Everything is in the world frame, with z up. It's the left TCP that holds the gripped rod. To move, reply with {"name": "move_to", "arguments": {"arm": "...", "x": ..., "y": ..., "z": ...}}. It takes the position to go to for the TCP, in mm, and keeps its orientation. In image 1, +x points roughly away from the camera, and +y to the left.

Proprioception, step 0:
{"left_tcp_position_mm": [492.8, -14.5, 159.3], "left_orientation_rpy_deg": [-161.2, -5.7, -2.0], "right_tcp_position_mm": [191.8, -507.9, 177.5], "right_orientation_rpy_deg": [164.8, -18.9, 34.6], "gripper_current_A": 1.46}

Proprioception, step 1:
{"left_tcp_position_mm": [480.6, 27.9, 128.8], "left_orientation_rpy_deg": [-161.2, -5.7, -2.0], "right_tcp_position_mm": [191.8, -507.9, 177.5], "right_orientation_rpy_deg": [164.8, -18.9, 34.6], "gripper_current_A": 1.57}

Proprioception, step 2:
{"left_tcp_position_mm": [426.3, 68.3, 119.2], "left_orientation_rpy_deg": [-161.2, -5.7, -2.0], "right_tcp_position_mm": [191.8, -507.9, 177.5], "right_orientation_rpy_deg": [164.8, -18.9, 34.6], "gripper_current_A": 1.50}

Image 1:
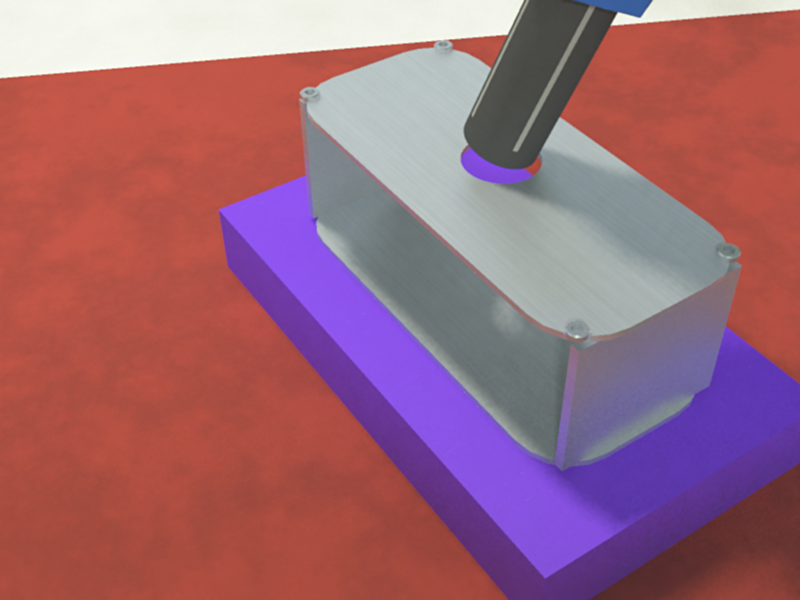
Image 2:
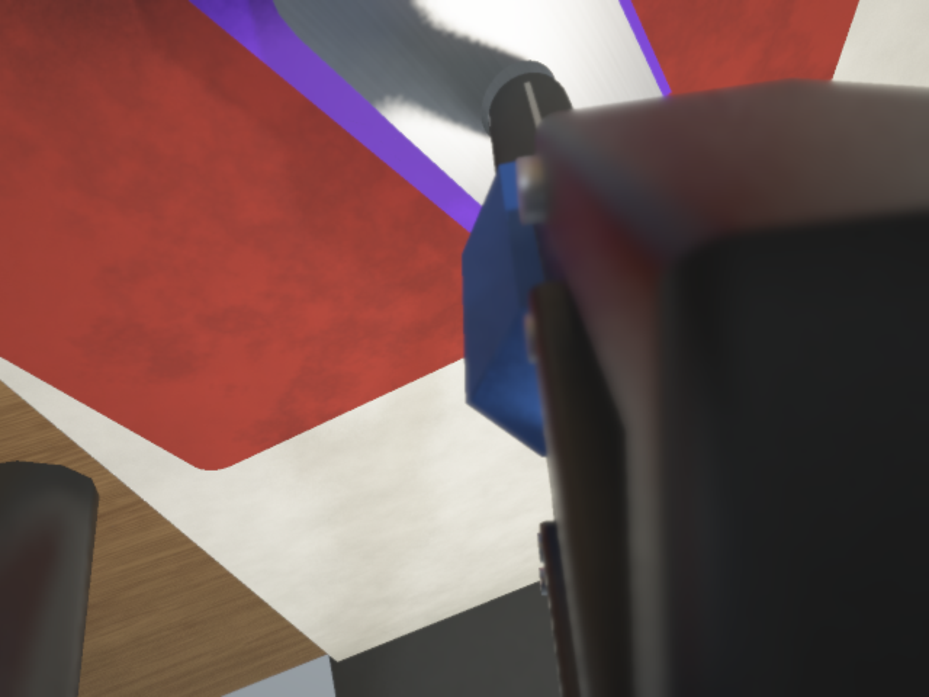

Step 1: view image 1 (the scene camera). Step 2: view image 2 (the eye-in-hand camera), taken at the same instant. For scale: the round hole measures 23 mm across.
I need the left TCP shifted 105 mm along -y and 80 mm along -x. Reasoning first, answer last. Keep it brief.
Now at [426.3, 68.3, 119.2]
Move by [-80.0, -105.0, 0.0]
x: 426.3 - 80.0 = 346.3
y: 68.3 - 105.0 = -36.7
z: 119.2 + 0.0 = 119.2
=> {"name": "move_to", "arguments": {"arm": "left", "x": 346.3, "y": -36.7, "z": 119.2}}
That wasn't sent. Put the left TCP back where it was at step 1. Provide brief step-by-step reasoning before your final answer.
Now at [426.3, 68.3, 119.2]
Move by [54.3, -40.4, 9.6]
x: 426.3 + 54.3 = 480.6
y: 68.3 - 40.4 = 27.9
z: 119.2 + 9.6 = 128.8
=> {"name": "move_to", "arguments": {"arm": "left", "x": 480.6, "y": 27.9, "z": 128.8}}
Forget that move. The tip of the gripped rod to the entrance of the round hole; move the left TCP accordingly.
{"name": "move_to", "arguments": {"arm": "left", "x": 425.3, "y": 68.0, "z": 113.9}}
